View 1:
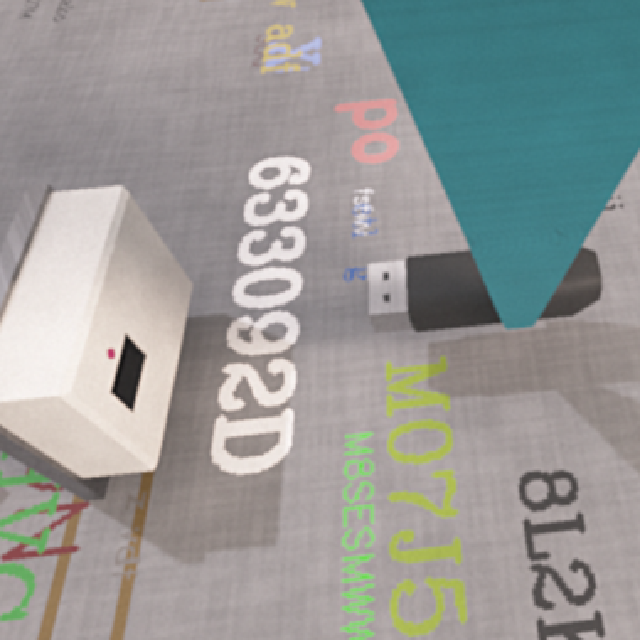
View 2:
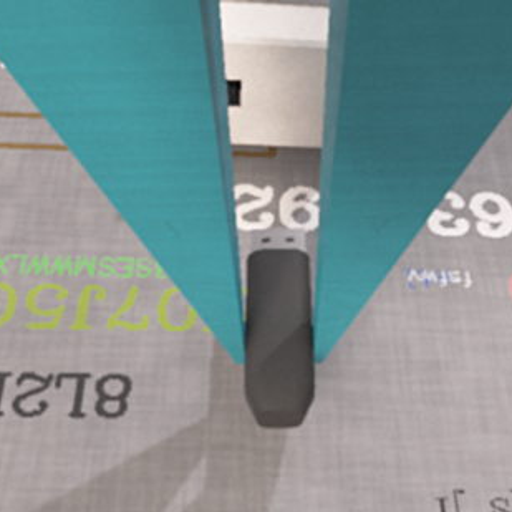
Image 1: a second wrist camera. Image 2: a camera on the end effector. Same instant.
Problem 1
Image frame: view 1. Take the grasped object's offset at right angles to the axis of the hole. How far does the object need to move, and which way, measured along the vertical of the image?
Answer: 9.8 mm toward the bottom
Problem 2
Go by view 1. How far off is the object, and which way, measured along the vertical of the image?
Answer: 9.8 mm toward the top
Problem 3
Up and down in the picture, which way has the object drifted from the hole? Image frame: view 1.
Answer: Up
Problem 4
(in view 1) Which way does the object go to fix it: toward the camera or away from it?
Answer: Toward the camera, 14.0 mm.
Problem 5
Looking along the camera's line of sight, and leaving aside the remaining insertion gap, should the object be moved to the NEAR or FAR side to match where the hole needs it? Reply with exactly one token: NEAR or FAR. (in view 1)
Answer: NEAR
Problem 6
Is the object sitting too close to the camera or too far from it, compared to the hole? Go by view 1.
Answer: Too far
